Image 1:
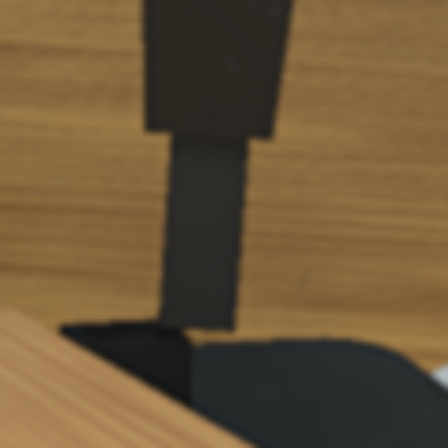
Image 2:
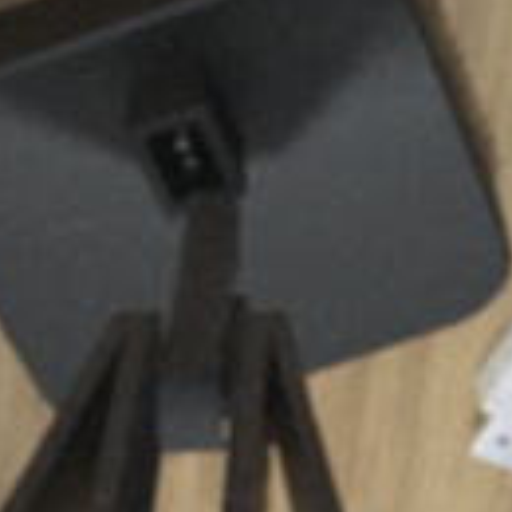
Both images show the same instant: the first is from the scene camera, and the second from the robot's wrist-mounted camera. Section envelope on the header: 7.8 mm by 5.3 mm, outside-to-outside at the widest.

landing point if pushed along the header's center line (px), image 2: [215, 220]
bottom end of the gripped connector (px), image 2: [215, 223]
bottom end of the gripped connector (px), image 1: [197, 323]

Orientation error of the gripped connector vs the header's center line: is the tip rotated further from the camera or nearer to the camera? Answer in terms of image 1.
further
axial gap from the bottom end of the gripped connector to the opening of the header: 0 mm
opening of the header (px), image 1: [126, 331]

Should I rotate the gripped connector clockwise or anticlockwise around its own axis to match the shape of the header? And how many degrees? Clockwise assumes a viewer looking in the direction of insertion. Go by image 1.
20 deg anticlockwise

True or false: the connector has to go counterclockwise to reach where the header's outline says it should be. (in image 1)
True.
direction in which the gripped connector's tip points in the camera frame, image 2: [-0.01, -0.49, 0.87]
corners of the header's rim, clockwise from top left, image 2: [140, 138], [196, 118], [230, 187], [175, 206]
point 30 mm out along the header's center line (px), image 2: [179, 386]

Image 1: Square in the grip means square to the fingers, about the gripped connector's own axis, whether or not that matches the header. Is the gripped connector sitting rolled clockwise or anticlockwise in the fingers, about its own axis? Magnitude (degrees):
0 deg
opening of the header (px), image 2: [186, 163]
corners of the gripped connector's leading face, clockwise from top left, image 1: [159, 312], [236, 318], [235, 334], [157, 329]
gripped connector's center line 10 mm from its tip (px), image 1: [204, 217]
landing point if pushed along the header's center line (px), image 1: [197, 327]

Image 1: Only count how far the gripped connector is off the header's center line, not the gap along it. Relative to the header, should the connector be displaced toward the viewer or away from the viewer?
Toward the viewer
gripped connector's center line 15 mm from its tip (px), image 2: [201, 332]

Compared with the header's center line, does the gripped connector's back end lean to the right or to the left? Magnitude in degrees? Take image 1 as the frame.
2 deg right
